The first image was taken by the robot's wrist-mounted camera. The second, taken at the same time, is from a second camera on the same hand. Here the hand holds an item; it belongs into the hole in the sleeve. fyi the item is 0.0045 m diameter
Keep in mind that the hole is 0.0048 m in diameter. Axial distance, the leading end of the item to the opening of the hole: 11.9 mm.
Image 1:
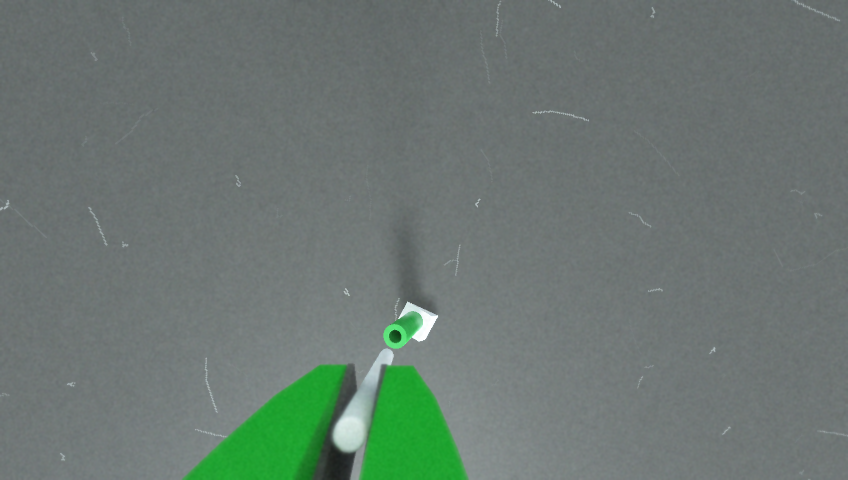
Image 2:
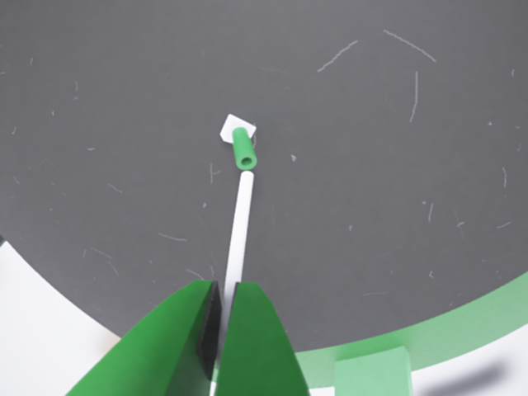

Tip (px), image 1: (386, 355)
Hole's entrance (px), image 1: (395, 336)
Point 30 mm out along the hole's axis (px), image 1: (359, 365)
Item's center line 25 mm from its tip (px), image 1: (379, 370)
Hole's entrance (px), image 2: (246, 161)
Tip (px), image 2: (247, 174)
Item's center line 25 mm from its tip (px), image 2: (239, 233)
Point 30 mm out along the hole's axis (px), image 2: (259, 214)
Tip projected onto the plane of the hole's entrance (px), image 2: (243, 156)
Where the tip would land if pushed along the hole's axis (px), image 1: (398, 344)
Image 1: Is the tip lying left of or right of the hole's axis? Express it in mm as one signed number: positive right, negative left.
+1.2
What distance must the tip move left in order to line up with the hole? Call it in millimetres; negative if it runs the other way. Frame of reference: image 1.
+1.2
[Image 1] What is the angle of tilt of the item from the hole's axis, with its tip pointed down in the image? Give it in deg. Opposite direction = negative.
+9.7
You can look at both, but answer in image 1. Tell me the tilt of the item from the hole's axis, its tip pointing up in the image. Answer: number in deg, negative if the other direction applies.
-9.7
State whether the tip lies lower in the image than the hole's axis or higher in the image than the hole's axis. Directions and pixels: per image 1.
Lower
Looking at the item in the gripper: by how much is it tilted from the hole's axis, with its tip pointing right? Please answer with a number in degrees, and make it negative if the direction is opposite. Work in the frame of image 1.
-15.8
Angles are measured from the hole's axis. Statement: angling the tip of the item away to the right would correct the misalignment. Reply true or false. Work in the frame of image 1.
true
